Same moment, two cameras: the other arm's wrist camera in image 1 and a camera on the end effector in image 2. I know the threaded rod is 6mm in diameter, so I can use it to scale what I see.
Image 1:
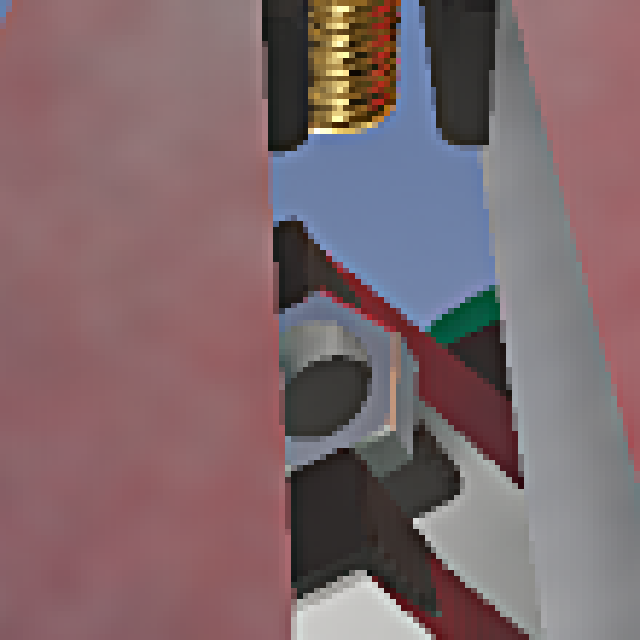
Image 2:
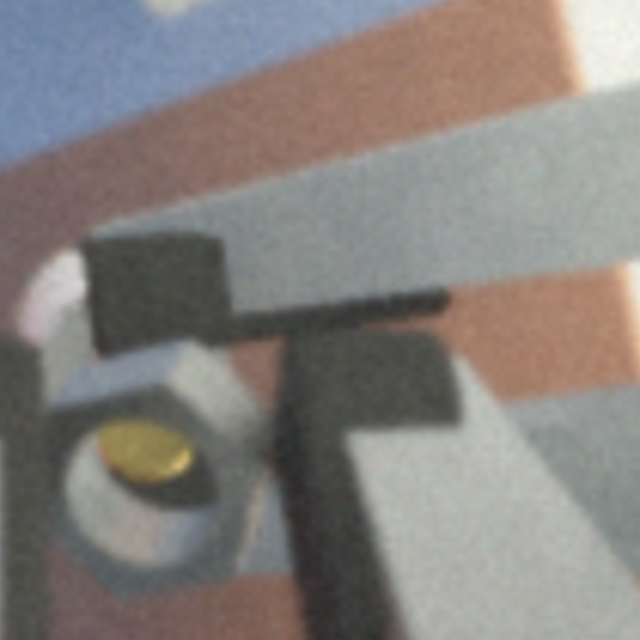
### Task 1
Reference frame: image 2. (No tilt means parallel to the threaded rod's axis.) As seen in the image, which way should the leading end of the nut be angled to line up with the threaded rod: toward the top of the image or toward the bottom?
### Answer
bottom
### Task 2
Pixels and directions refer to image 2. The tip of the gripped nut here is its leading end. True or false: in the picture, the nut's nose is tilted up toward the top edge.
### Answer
True
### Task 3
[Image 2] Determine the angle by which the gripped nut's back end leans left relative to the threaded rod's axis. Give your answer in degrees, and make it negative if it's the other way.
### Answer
17
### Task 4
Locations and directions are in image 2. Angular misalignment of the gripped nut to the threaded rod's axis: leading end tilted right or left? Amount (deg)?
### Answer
17° right
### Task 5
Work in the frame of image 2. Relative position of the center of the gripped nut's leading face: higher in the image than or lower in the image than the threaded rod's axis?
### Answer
Higher
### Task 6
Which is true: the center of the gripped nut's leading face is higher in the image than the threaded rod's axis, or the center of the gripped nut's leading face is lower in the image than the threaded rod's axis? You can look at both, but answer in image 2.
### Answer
Higher
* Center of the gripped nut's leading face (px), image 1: (311, 379)
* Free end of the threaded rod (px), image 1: (339, 98)
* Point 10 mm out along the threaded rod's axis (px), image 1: (336, 243)
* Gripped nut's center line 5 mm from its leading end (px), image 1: (332, 412)
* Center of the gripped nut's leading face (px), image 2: (170, 445)
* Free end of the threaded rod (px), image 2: (146, 426)
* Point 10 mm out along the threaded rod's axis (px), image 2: (156, 448)
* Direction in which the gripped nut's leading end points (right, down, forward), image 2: [0.25, -0.43, 0.87]
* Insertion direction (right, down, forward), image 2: [-0.04, -0.13, 0.99]
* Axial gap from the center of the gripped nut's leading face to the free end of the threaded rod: 2.0 cm
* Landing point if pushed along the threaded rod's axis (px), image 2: (146, 403)
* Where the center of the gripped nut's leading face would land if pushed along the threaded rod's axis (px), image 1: (314, 101)
